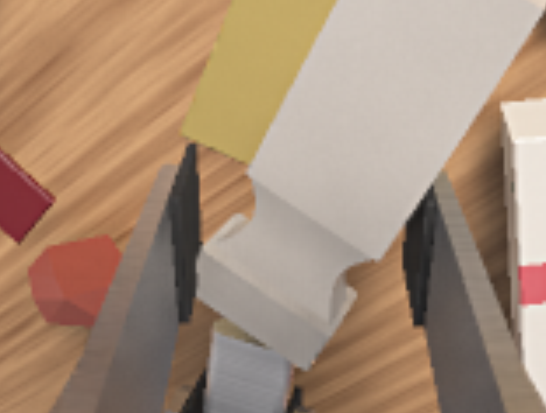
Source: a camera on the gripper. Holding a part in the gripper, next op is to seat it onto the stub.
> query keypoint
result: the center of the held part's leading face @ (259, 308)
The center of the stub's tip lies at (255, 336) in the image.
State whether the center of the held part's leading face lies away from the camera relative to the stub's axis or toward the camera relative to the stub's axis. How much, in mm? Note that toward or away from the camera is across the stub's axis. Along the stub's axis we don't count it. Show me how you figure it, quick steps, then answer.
Leading end at (259, 308), stub at (255, 336)
Gap along the axis ≈ 6.4 mm
Pushed straight on, it lands at (255, 336)
Its miss has a component of 0.2 px toward the camera
Scale that way ≈ 3.72 px/mm
Offset = 0.2 / 3.72 = 0.1 mm
=> 0.1 mm toward

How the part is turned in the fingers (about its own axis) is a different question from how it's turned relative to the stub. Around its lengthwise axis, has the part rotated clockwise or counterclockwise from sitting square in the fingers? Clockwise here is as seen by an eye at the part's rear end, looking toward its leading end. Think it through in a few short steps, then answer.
Across its leading end, its midline runs from (200, 267) to (320, 349)
Square in the fingers, that would run from (190, 285) to (325, 330)
So it's rolled about 24° clockwise
=> Clockwise

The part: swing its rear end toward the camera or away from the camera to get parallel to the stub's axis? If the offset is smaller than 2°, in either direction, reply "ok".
Away

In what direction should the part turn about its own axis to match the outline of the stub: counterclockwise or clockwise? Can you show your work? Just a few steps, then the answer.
Across its leading end, its midline runs from (200, 267) to (320, 349)
Matched to the stub, that would run from (195, 272) to (323, 343)
So it's rolled about 9° clockwise
=> Counterclockwise

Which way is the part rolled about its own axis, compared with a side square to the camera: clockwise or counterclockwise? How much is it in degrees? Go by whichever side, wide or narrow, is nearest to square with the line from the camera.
5° clockwise

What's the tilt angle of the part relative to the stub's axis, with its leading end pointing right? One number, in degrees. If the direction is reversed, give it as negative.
-16

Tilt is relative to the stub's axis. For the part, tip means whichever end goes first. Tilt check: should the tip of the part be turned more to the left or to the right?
right

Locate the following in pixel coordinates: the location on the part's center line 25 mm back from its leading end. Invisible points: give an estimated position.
(323, 203)

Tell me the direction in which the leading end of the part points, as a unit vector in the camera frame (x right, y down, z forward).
[-0.46, 0.79, 0.40]

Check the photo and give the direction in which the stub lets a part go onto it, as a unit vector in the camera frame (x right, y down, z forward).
[-0.19, 0.91, 0.37]

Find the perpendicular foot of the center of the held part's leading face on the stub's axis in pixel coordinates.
(259, 308)
